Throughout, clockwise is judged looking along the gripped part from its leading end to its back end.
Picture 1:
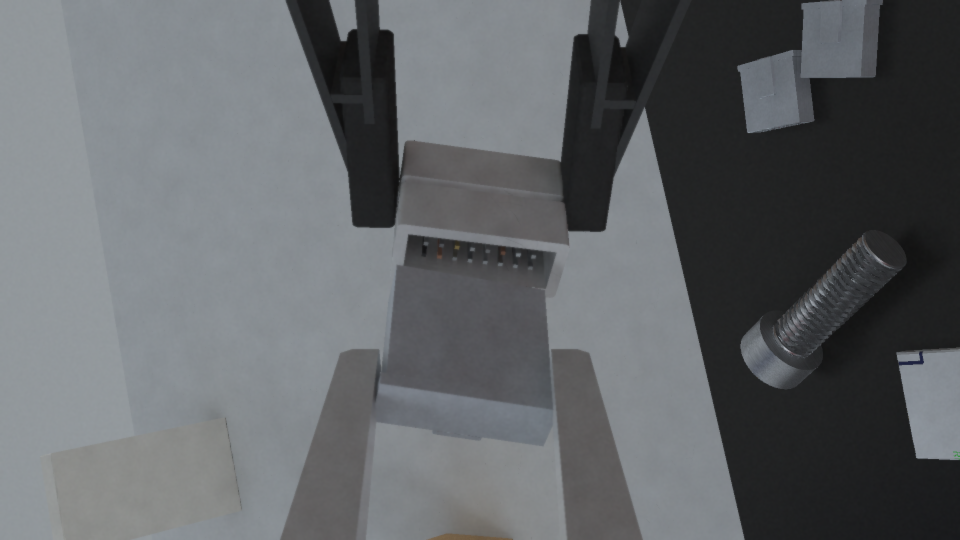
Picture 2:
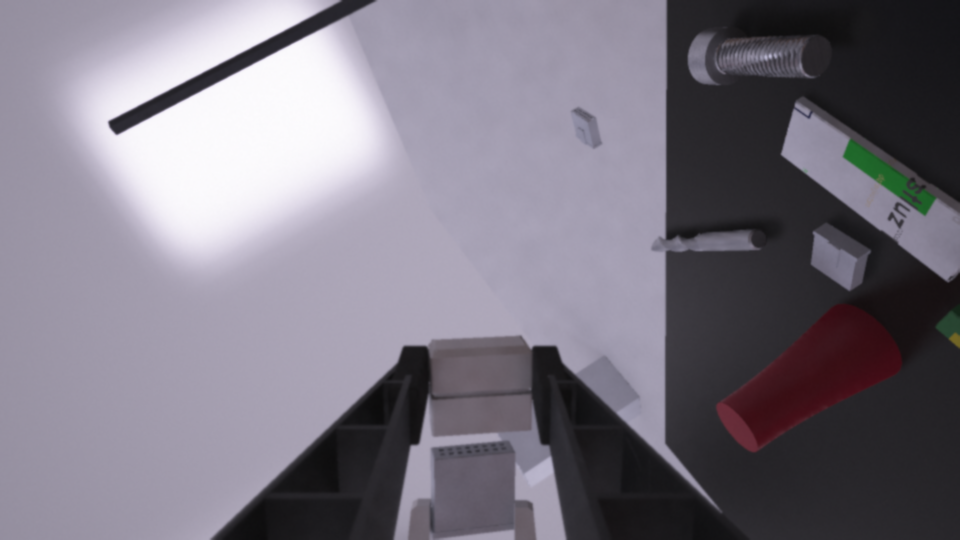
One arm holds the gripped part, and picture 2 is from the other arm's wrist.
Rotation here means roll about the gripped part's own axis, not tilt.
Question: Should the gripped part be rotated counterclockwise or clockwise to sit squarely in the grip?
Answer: clockwise
